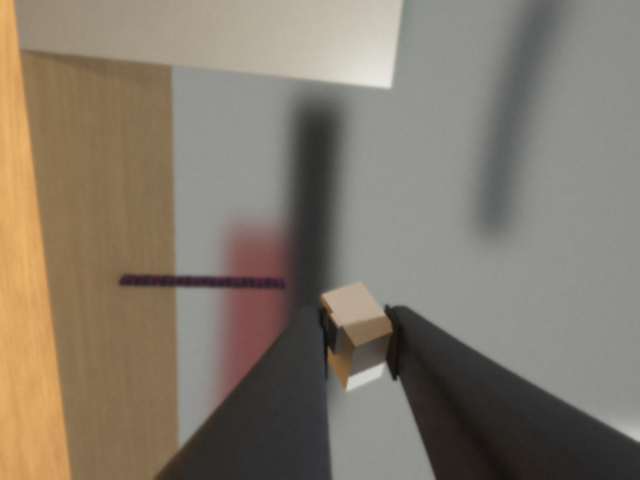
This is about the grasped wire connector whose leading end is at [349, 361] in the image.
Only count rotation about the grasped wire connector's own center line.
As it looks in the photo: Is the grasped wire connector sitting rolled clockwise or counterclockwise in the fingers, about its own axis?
Counterclockwise
